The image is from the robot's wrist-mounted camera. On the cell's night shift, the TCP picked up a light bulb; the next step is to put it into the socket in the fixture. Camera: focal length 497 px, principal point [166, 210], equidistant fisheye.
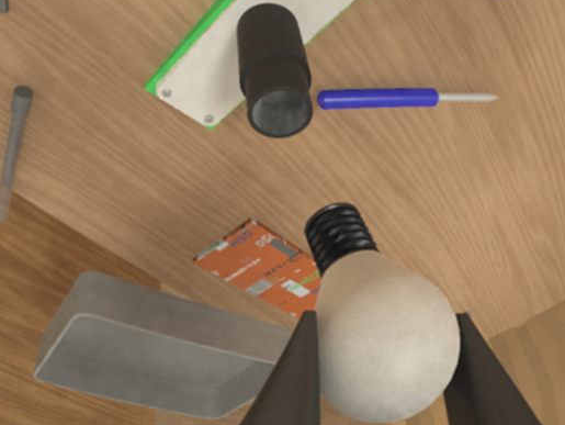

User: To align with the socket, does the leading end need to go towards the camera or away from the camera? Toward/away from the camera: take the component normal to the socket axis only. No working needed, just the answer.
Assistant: Towards

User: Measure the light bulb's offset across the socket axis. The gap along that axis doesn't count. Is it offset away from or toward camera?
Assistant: Away

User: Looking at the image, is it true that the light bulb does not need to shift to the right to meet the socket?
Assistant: Yes

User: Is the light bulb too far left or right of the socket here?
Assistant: right

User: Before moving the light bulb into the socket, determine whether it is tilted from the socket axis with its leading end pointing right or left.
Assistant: Left

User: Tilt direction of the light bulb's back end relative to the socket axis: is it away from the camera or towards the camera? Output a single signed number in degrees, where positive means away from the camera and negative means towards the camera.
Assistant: 0.0

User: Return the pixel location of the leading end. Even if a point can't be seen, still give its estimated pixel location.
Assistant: [331, 222]

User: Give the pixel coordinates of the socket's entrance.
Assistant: [280, 113]

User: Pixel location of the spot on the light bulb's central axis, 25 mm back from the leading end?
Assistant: [364, 297]

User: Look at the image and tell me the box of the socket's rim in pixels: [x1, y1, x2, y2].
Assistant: [252, 91, 307, 134]

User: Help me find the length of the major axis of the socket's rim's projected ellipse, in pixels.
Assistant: 55

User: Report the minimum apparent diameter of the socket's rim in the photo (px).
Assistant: 43

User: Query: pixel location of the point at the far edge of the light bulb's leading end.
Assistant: [332, 238]

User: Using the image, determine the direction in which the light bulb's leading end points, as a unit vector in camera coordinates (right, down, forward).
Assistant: [-0.13, -0.72, 0.68]

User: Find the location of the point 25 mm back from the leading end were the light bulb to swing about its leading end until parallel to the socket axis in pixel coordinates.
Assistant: [342, 302]
